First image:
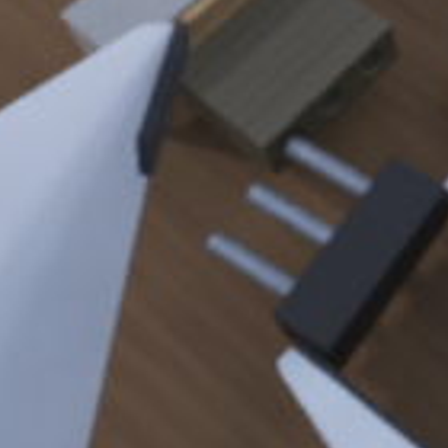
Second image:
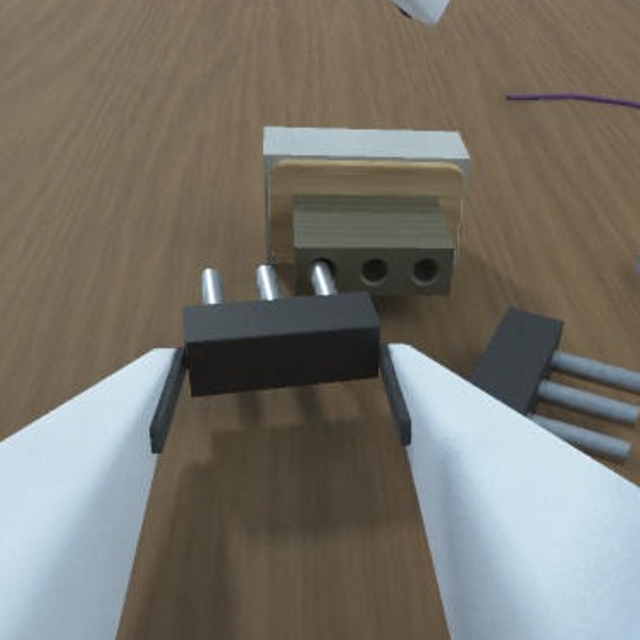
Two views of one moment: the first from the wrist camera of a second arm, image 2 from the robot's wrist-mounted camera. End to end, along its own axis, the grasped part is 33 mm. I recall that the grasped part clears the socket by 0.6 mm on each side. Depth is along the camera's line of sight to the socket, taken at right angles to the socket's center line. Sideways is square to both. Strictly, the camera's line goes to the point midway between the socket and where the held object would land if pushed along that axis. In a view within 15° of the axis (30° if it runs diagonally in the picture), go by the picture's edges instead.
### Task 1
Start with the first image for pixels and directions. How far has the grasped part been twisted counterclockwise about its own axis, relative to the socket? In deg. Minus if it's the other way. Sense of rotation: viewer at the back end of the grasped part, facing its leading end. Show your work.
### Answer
Across its leading end, its midline runs from (207, 251) to (299, 137)
Matched to the socket, that would run from (207, 250) to (299, 137)
So it's rolled about 1° counterclockwise
So: +1

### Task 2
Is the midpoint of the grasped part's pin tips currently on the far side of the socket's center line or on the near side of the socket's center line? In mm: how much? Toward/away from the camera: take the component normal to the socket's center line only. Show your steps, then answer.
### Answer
The first image: leading end at (254, 192), socket at (333, 100)
The second image: leading end at (265, 274), socket at (374, 272)
Let g be the gap along the axis, d the offset away from the first image's camera, and s the offset downward in the first image
s ≈ 23.8 mm
In the first image it looks -1.1 mm out along the axis: 0.89 g + 0.45 d - 0.02 s = -1.1
In the second image it looks -3.9 mm out along the axis: 0.51 g + 0.86 d + 0.03 s = -3.9
Solving: g = 2.9 mm, d = -7.1 mm
So: near side, 7.1 mm

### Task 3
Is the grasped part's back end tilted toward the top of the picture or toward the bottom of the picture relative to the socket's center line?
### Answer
up
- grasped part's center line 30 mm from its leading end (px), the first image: (379, 270)
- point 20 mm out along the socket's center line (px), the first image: (406, 156)
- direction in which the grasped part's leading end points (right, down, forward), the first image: [-0.84, -0.45, 0.31]
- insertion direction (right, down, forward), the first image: [-0.76, -0.54, 0.36]
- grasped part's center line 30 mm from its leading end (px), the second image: (284, 351)
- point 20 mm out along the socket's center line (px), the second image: (383, 319)
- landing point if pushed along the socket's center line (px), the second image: (265, 267)
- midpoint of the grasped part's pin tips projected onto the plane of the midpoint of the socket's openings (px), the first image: (243, 183)
